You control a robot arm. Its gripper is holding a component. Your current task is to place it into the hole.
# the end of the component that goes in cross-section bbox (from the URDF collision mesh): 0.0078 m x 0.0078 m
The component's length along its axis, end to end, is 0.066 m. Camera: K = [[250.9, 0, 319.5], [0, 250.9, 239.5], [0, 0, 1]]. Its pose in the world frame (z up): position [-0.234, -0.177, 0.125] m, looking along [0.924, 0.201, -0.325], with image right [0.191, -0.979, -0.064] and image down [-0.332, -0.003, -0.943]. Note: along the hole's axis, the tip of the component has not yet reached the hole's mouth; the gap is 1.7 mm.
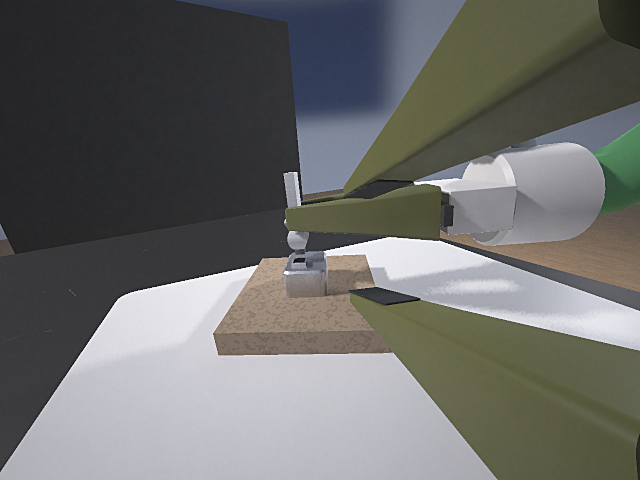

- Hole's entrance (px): [299, 260]
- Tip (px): [300, 253]
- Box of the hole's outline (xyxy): [293, 257, 305, 262]
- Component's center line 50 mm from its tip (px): [293, 193]
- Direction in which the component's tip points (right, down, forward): [0.10, 0.95, 0.28]
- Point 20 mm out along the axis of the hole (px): [297, 236]
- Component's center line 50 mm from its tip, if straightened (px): [295, 193]
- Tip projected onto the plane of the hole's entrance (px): [300, 254]
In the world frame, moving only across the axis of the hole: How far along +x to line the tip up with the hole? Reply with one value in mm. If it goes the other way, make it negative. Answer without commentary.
-11.0
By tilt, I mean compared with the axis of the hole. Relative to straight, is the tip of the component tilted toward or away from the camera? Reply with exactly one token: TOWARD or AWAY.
TOWARD
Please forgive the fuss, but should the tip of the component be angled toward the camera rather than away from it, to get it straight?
No
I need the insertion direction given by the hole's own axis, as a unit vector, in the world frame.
[0.00, 0.00, -1.00]
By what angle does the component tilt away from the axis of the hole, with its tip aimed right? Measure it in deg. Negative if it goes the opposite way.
1.6
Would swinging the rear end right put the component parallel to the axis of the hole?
Yes
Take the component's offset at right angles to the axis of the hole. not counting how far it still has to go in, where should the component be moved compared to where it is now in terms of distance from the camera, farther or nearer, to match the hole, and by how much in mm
nearer, 11.0 mm
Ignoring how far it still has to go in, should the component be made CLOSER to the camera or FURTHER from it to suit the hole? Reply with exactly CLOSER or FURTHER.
CLOSER
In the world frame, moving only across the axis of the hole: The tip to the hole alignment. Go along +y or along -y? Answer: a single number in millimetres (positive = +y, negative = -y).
-1.8
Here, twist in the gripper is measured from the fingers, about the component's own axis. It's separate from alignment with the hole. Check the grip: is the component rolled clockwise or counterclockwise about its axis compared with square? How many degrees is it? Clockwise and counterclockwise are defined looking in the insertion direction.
Unclear from this view: somewhere between 31.0° clockwise and 19.0° counterclockwise. A closer look or another angle would help.
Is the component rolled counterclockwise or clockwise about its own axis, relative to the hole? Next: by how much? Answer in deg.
Can't tell exactly from this view: somewhere between 29.0° clockwise and 22.0° counterclockwise. A closer look or another angle would help.
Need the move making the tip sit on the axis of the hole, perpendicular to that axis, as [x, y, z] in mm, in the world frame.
[-11.0, -1.8, 0.0]
